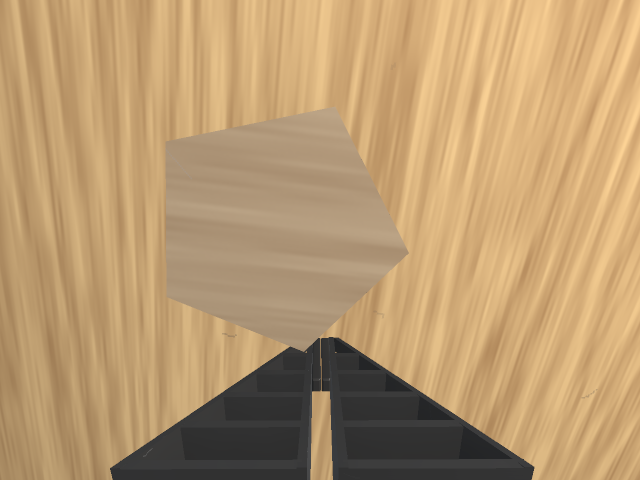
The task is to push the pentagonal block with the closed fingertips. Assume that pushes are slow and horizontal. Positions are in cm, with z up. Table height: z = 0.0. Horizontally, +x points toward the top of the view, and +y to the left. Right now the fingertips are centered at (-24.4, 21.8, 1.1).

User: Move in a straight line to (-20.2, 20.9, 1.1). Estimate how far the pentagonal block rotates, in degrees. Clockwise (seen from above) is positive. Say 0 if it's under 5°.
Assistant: -28
